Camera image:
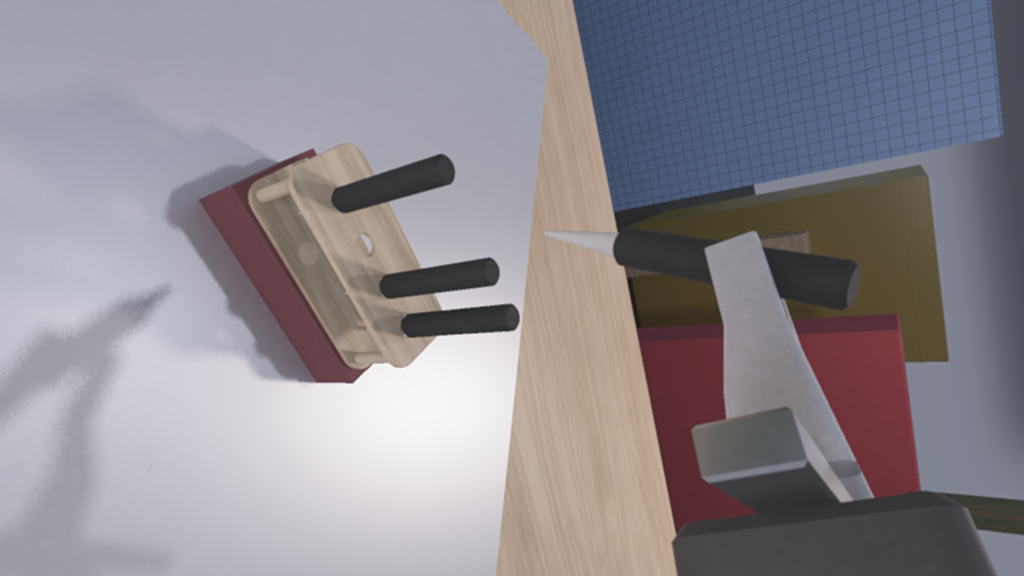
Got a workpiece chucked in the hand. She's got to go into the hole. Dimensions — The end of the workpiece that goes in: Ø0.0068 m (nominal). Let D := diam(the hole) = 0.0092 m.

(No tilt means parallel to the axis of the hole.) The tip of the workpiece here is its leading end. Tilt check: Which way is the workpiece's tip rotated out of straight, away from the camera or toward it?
The tip is rotated 11° away from the camera.
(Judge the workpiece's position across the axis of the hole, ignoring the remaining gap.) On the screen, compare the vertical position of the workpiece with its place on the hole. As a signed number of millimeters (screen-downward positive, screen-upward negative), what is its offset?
+7.5 mm
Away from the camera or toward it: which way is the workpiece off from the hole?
toward
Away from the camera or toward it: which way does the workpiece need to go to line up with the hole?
away
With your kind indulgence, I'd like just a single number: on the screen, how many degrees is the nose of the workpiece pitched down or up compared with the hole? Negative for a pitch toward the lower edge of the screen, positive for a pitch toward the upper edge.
+15°
